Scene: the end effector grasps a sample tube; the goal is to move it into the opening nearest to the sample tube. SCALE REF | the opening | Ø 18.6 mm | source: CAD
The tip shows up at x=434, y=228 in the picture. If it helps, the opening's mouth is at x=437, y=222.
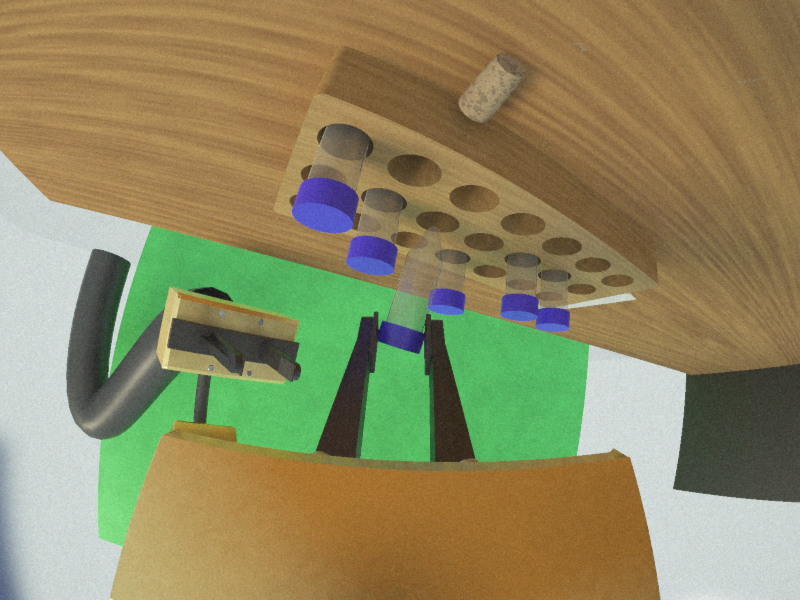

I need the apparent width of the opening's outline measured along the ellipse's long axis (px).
44 px

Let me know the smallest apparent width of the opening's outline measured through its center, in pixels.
21 px

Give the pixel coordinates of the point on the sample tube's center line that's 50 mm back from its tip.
x=398, y=345

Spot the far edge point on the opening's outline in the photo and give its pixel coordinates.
x=436, y=232

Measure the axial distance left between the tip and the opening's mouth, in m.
0.004 m

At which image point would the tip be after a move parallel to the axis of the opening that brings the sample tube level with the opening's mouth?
x=436, y=219

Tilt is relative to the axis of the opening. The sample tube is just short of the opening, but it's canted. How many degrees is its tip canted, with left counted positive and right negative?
-8°

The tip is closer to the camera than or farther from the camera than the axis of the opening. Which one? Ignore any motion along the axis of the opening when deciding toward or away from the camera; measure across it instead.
closer

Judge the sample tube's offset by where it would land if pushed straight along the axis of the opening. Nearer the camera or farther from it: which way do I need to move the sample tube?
Farther from it.

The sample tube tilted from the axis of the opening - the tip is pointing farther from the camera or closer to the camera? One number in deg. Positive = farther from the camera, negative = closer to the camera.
-8

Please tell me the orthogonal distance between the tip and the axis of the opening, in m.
0.003 m
